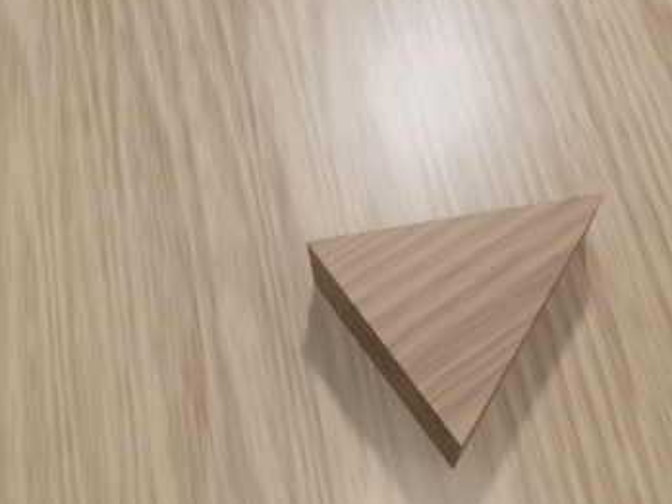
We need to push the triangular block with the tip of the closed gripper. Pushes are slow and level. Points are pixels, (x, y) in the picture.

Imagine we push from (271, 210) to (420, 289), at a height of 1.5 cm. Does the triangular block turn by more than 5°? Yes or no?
Yes
